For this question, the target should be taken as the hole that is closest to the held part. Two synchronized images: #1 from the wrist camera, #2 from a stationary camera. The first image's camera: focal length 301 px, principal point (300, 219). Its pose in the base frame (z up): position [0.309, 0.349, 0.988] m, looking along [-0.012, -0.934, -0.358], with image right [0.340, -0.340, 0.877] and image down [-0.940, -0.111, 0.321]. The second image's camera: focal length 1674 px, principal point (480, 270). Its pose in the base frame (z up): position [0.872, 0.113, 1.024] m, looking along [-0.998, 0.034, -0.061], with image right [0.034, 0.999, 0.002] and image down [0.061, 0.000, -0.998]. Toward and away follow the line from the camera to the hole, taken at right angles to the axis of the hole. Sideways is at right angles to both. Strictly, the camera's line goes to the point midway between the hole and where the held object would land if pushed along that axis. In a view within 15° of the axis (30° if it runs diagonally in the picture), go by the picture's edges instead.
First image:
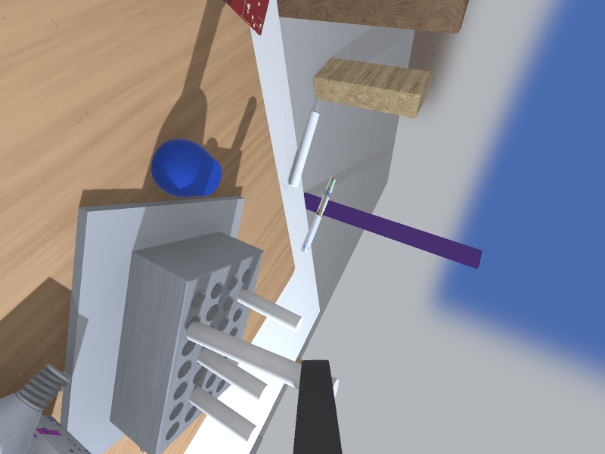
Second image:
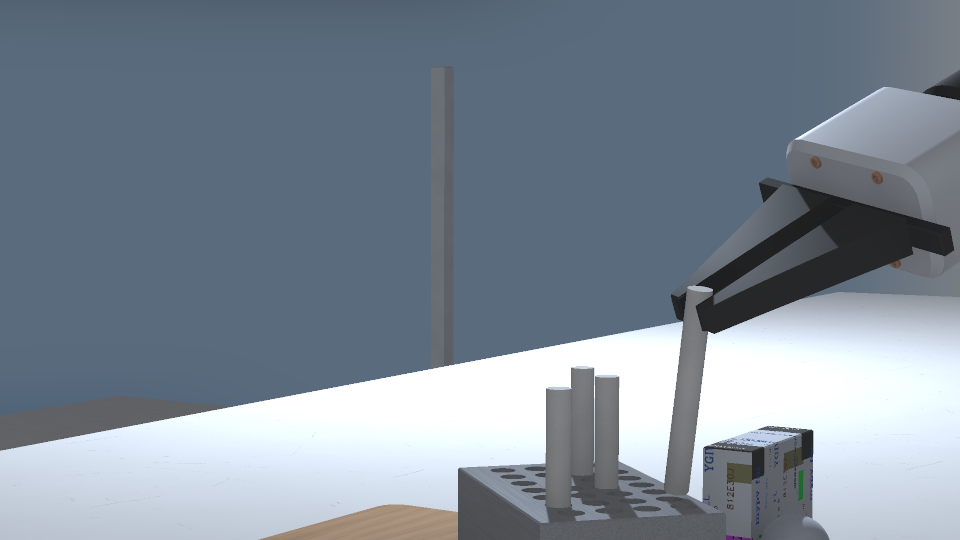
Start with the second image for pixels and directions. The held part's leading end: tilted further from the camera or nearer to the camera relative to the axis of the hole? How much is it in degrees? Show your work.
If it were straight, the held part would be seen about 79° from end-on
It's seen about 71° from end-on
Its tail end leans 79 - 71 = 8° nearer to the camera, so its leading end points further from the camera
Final answer: further, 8°
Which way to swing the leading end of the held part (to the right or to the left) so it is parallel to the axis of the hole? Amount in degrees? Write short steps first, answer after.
Leading end at (675, 491)
50 mm back along its center line: (690, 367)
If it were straight, that would be at (677, 363)
The difference has a component of 13.5 px to the right
At about 2.62 px/mm, that's 13.5 / 2.62 = 5.2 mm
Its tail end leans asin(5.2 / 50) = 6° that way, so its leading end points to the left
Final answer: right, 6°
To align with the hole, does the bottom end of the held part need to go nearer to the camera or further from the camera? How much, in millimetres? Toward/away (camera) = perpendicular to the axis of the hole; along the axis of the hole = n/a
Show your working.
The second image: leading end at (675, 491), hole at (669, 499)
The first image: leading end at (192, 330), hole at (193, 323)
Let g be the gap along the axis, d the offset away from the second image's camera, and s the offset to the right in the second image
s ≈ 2.5 mm
In the second image it looks 2.9 mm out along the axis: 0.98 g + 0.19 d = 2.9
In the first image it looks 3.1 mm across the axis (down is positive): 0.94 d + 0.34 s = 3.1
Solving: g = 2.5 mm, d = 2.4 mm
Final answer: nearer, 2.4 mm
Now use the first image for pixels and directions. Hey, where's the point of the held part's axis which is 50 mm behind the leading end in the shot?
(271, 364)
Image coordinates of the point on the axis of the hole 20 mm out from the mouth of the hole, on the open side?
(222, 340)
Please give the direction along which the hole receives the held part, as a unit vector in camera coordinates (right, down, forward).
[-0.88, -0.32, 0.36]
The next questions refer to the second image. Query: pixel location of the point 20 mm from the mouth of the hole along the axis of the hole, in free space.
(669, 447)
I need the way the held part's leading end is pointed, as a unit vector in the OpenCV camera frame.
[-0.09, 0.97, 0.22]
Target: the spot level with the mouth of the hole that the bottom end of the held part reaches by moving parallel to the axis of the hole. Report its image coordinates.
(675, 498)
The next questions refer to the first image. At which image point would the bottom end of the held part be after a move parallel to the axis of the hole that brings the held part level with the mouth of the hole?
(189, 328)
